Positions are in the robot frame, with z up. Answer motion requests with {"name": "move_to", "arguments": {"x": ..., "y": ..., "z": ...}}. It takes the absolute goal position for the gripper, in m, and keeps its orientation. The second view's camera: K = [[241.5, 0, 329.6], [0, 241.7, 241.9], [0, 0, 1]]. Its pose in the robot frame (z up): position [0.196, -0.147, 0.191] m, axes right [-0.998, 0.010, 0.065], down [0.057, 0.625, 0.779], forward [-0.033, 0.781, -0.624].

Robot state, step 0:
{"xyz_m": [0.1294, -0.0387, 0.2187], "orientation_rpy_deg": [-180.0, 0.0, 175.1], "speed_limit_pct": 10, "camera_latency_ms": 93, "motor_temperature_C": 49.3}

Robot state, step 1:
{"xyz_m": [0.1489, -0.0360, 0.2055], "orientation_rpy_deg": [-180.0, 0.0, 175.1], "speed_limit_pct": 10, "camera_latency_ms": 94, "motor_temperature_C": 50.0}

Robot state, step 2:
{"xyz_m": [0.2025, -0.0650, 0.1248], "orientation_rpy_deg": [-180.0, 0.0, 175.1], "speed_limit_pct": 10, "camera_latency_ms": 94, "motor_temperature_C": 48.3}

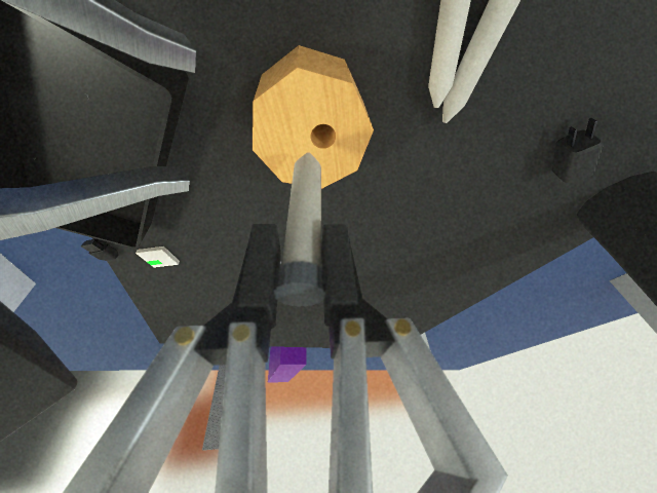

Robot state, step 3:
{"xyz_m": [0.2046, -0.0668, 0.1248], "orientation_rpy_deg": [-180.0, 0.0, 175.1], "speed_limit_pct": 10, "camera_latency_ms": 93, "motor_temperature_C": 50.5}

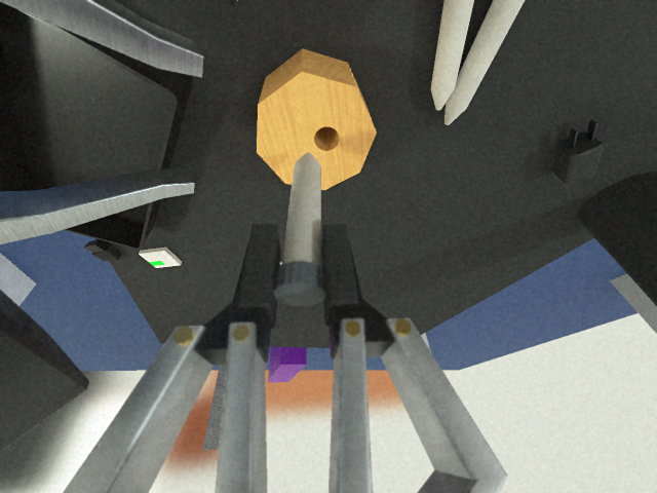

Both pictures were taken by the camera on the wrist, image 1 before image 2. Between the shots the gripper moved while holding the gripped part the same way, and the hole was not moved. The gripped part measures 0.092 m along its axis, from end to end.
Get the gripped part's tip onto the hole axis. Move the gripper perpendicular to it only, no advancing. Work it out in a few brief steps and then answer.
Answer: Now at [0.2046, -0.0668, 0.1248]
Move by [-0.0119, -0.0011, 0.0000]
x: 0.2046 - 0.0119 = 0.1927
y: -0.0668 - 0.0011 = -0.0679
z: 0.1248 + 0.0000 = 0.1248
=> {"name": "move_to", "arguments": {"x": 0.1927, "y": -0.0679, "z": 0.1248}}
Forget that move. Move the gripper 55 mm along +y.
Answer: {"name": "move_to", "arguments": {"x": 0.2046, "y": -0.0118, "z": 0.1248}}
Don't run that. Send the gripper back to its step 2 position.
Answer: {"name": "move_to", "arguments": {"x": 0.2025, "y": -0.0650, "z": 0.1248}}
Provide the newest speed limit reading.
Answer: 10%
